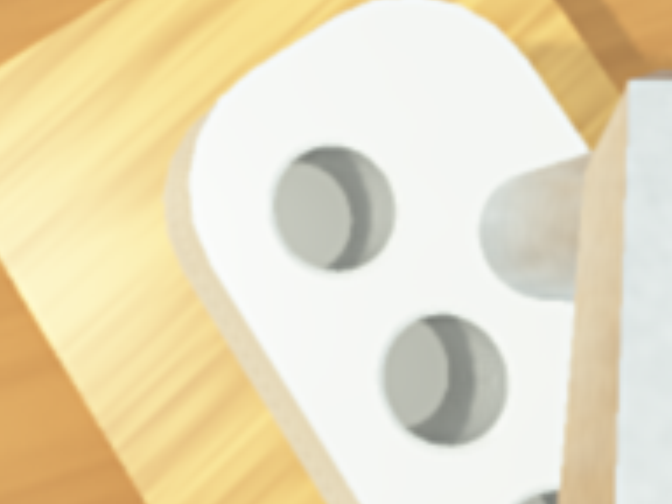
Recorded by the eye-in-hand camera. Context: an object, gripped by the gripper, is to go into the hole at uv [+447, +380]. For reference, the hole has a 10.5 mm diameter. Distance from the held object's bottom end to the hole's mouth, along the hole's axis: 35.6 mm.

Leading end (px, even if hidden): [539, 235]
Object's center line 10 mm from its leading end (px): [566, 232]
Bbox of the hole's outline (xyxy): [384, 314, 511, 447]
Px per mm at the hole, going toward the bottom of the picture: 12.8
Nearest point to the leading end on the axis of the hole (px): [561, 402]
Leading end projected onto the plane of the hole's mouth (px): [432, 247]
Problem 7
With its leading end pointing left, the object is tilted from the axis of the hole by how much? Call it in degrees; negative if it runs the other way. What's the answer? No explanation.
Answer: -4.8
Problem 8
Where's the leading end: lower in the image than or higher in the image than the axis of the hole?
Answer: Higher
